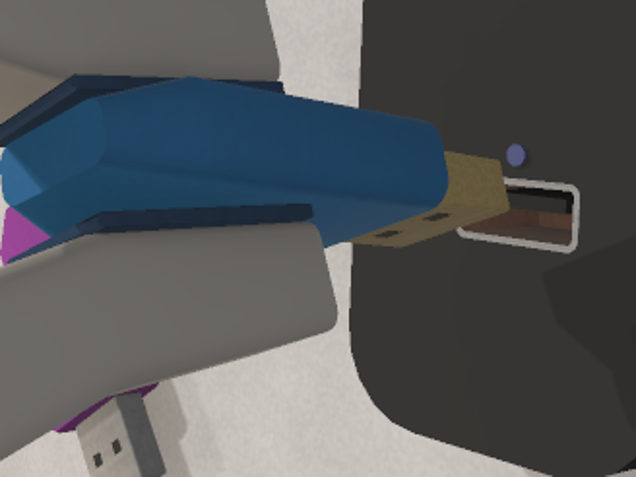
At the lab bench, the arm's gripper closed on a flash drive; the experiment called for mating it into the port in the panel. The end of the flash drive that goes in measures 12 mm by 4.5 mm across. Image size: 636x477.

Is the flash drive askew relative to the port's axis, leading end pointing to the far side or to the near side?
Far side
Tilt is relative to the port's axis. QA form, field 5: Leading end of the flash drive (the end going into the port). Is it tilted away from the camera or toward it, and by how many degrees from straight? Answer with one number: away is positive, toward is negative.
3°
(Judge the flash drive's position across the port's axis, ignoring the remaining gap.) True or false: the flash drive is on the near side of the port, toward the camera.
True
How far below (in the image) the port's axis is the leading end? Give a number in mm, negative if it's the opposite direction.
-0.9
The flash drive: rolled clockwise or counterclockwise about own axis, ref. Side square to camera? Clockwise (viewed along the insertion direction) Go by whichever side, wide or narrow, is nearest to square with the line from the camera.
Counterclockwise
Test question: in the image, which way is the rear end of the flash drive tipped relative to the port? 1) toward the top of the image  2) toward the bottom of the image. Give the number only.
1
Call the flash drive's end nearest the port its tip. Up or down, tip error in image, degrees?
Down 6°
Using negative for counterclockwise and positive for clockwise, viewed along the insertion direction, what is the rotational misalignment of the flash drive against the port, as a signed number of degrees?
-22°
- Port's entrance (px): (515, 211)
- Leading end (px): (449, 205)
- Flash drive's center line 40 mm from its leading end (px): (78, 157)
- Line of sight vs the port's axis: 38°
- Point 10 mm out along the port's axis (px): (443, 215)
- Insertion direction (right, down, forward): [0.79, 0.00, 0.61]
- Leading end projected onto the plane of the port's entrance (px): (524, 201)
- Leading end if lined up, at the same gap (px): (440, 215)
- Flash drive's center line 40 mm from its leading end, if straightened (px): (60, 223)
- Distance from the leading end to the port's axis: 1.4 mm
